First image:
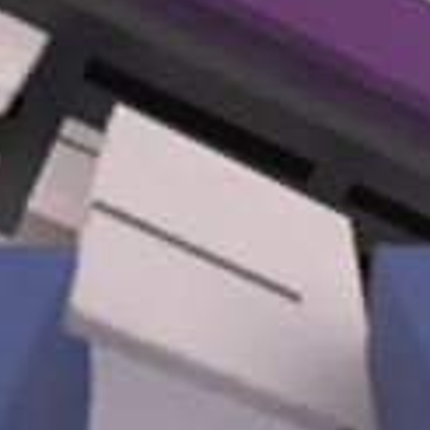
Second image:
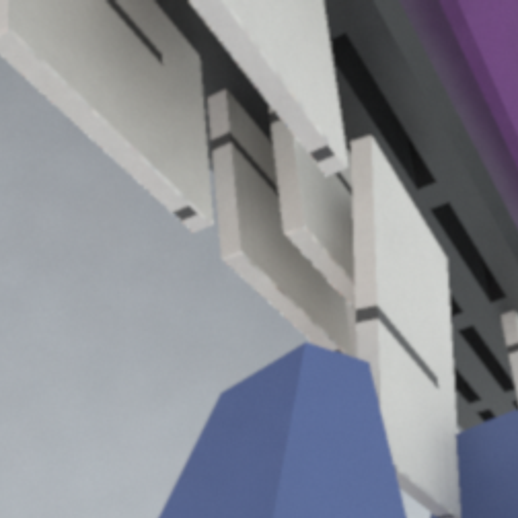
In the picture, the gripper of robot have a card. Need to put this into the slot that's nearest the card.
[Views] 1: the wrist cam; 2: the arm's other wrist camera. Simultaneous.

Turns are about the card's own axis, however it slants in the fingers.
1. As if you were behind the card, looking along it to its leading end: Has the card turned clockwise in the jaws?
yes
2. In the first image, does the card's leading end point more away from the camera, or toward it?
away
